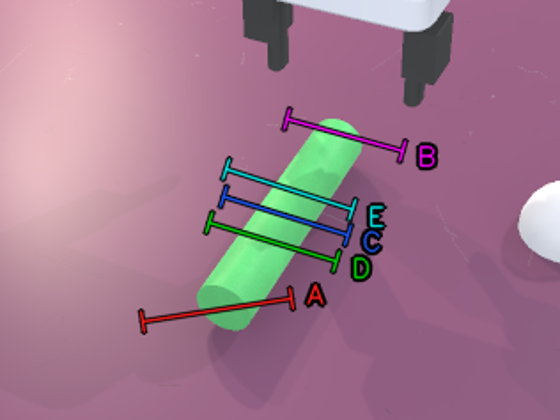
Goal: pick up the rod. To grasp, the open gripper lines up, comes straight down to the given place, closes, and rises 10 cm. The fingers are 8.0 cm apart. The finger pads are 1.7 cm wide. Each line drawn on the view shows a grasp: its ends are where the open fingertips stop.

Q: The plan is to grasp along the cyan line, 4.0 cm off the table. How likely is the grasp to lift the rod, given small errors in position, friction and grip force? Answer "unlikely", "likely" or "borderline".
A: unlikely
